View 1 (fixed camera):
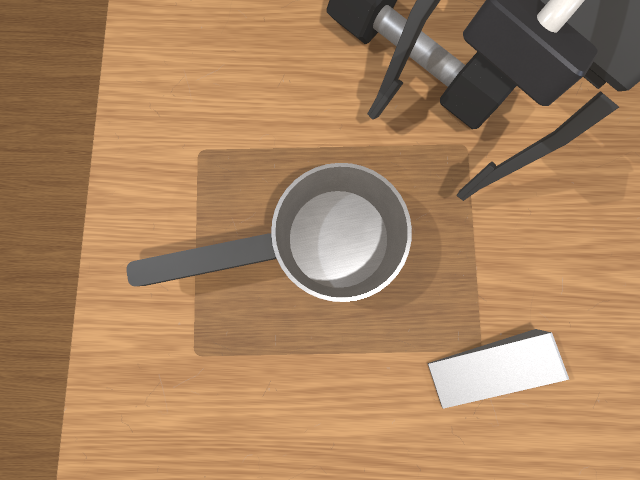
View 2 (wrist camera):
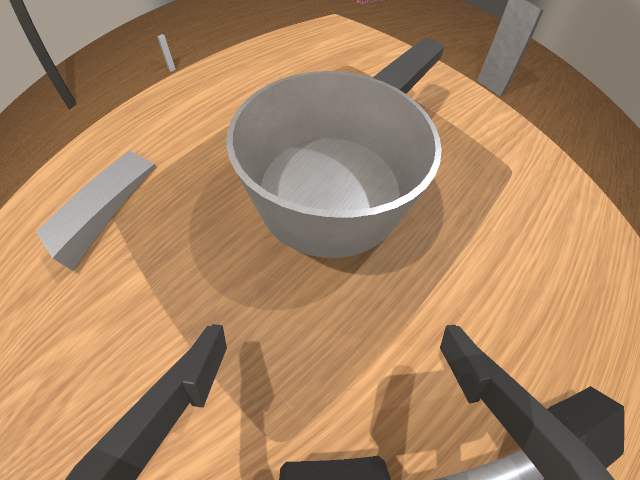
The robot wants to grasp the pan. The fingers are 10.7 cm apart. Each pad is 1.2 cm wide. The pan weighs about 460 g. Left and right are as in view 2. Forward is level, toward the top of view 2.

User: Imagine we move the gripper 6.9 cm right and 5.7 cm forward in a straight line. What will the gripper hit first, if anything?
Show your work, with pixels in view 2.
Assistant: Path of the gripper's tip: (336, 341) to (452, 234)
Height above the table: 2.9 cm to 2.9 cm
After 7.4 cm, a finger hits the pan at (340, 237).
Answer: The pan
